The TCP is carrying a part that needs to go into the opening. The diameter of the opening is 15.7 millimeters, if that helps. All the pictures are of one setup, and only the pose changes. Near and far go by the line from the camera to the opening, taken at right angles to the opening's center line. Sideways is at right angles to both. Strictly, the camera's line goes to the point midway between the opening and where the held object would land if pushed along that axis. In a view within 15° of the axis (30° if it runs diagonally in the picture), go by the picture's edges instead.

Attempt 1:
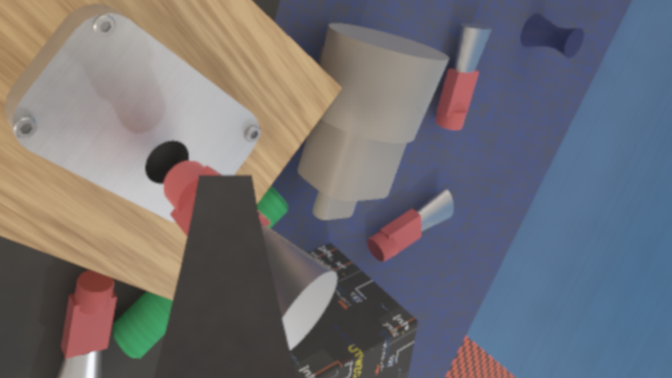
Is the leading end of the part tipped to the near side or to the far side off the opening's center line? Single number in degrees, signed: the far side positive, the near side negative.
0
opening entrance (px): (167, 162)
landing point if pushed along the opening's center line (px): (167, 162)
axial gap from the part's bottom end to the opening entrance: 12.0 mm

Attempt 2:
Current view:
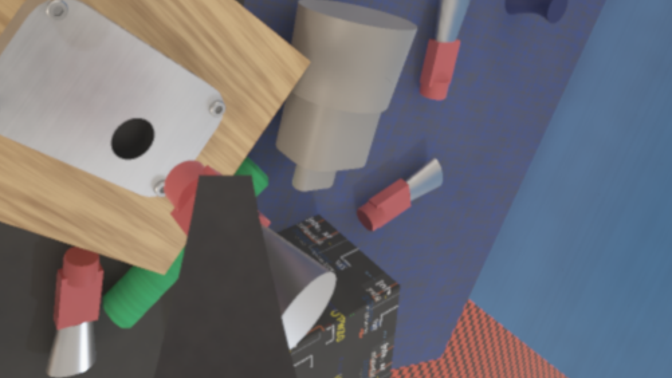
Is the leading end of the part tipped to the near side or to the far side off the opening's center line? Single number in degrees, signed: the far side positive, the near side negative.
0
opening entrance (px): (133, 139)
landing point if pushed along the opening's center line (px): (151, 141)
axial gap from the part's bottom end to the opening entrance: 26.4 mm

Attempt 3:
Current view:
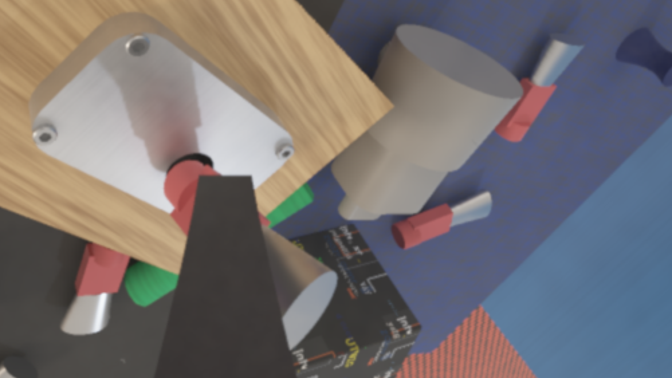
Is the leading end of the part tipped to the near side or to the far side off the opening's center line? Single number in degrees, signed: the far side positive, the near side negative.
10
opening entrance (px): (190, 171)
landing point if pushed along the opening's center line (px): (181, 174)
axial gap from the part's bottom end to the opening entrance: 3.1 mm

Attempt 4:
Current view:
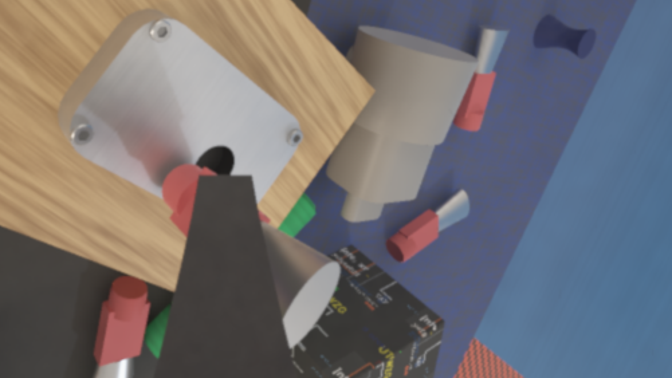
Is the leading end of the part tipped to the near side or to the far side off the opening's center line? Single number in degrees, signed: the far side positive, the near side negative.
2
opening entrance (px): (214, 167)
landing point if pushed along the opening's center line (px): (178, 180)
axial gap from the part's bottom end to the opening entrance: 3.0 mm

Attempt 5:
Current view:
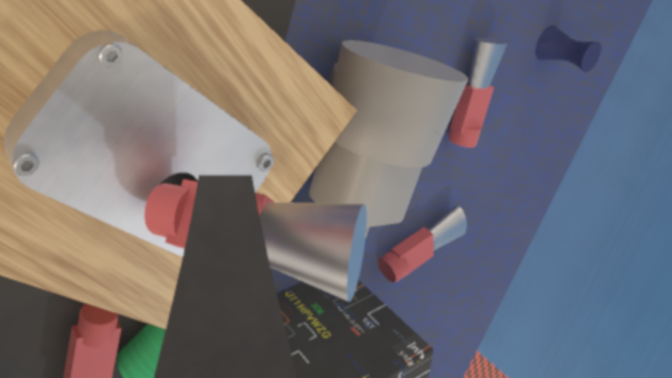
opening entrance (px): (176, 195)
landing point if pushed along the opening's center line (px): (153, 201)
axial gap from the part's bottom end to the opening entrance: 3.8 mm

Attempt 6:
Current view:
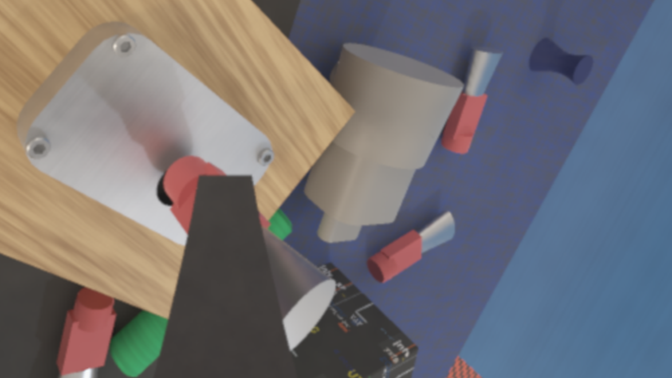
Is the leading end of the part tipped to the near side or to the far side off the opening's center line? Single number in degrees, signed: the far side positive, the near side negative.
-1
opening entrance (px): (179, 184)
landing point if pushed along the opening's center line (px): (179, 168)
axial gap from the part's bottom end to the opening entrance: 4.2 mm

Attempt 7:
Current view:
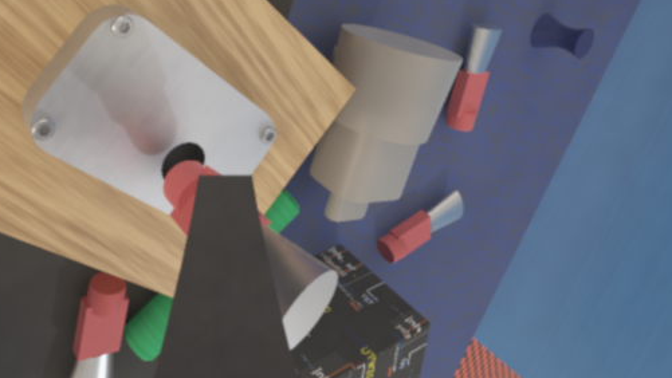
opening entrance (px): (183, 164)
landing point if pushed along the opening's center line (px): (172, 168)
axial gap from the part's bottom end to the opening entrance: 8.2 mm

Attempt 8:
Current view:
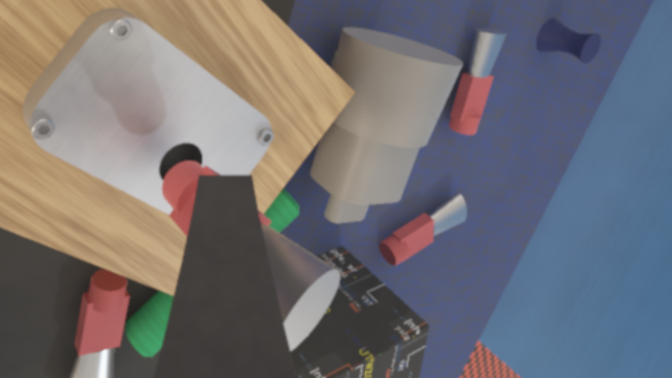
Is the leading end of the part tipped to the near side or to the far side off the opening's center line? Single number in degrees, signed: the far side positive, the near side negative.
-2
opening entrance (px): (181, 164)
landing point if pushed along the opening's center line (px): (167, 163)
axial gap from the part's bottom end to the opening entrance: 11.6 mm
